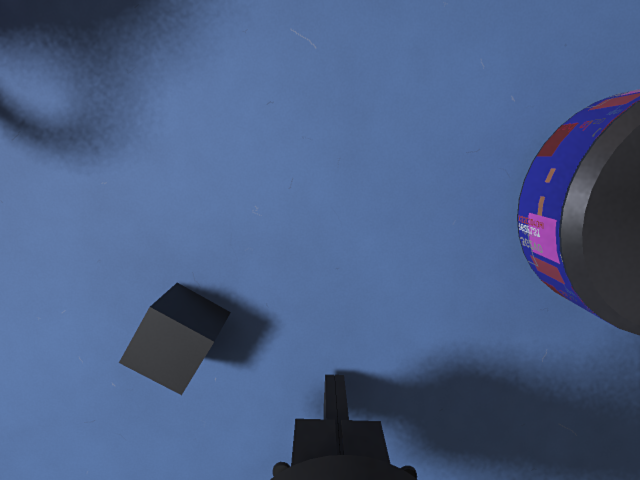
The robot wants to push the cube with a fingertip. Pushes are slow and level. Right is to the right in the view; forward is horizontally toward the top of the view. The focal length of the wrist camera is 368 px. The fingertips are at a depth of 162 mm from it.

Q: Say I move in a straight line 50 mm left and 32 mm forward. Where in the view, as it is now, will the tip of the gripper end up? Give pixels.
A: (213, 326)

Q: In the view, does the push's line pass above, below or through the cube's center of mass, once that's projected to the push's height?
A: Above it

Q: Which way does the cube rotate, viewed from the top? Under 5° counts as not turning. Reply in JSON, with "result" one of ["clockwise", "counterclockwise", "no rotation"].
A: {"result": "counterclockwise"}

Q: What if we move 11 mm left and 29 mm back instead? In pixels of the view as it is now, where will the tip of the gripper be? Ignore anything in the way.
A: (309, 448)

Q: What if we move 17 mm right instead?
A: (372, 392)

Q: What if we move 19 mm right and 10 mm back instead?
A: (375, 413)
